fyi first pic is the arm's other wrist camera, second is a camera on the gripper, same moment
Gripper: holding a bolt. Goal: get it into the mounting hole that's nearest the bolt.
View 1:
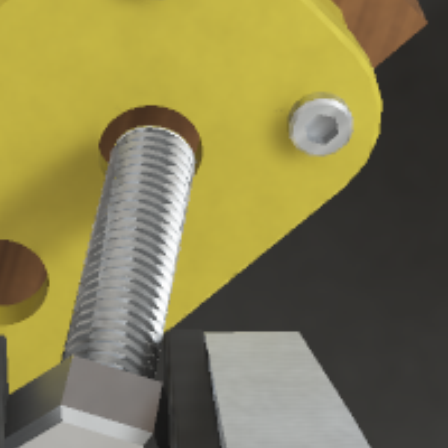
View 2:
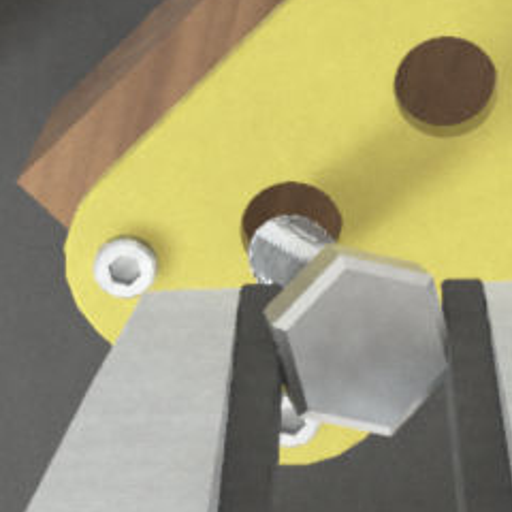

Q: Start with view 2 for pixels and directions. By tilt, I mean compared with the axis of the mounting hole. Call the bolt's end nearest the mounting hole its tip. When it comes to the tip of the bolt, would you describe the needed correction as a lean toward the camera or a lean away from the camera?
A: Toward

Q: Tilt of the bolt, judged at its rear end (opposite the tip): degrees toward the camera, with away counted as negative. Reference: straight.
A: 12°

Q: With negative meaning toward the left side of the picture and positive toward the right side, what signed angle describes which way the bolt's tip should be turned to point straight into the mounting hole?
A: +9°

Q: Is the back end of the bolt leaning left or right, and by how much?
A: Right, 9°

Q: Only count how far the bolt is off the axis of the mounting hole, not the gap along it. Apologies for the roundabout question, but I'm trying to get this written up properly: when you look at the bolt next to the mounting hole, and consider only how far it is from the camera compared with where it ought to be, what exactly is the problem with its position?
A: It's too far from the camera

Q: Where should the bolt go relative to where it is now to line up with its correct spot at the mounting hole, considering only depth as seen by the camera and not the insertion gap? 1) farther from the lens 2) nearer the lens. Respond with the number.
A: 2
